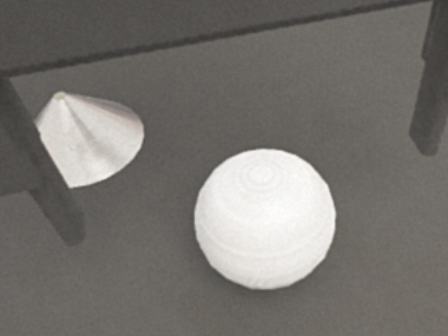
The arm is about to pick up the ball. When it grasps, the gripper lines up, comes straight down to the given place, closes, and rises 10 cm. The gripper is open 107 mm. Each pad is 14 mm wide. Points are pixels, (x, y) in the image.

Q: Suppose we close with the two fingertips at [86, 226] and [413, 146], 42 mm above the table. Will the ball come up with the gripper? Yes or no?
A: No
